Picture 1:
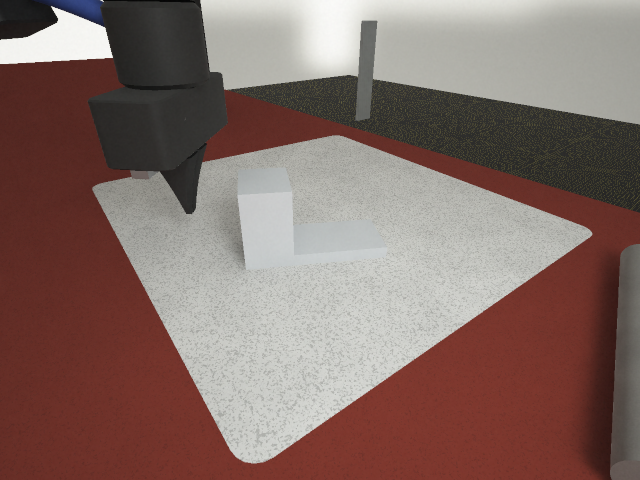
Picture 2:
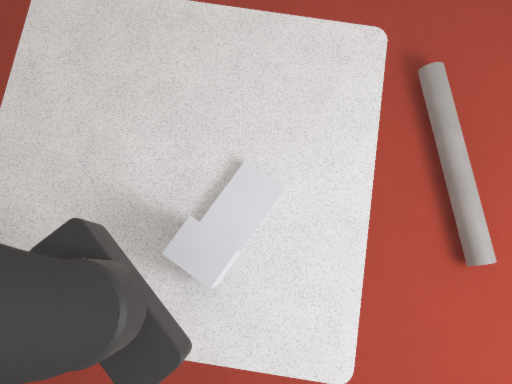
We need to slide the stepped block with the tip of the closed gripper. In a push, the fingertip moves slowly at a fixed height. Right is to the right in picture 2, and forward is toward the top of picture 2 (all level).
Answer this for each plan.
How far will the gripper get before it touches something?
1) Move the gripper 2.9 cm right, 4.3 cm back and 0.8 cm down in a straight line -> All the way
